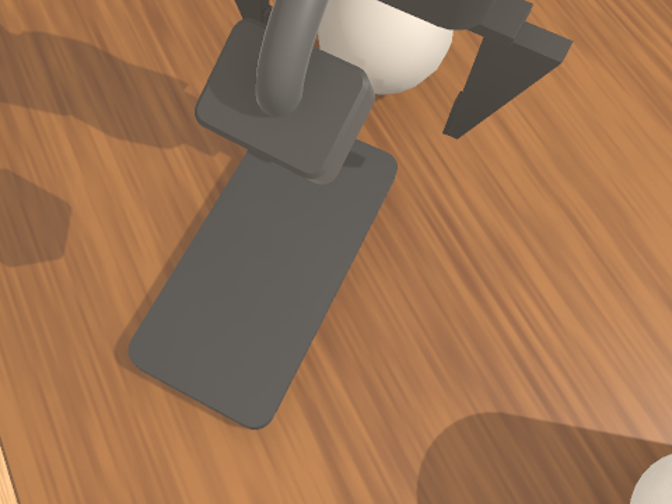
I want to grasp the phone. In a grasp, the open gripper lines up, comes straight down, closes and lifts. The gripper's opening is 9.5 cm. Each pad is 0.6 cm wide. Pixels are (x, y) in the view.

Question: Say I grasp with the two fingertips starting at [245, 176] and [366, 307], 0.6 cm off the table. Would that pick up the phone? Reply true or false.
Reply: false
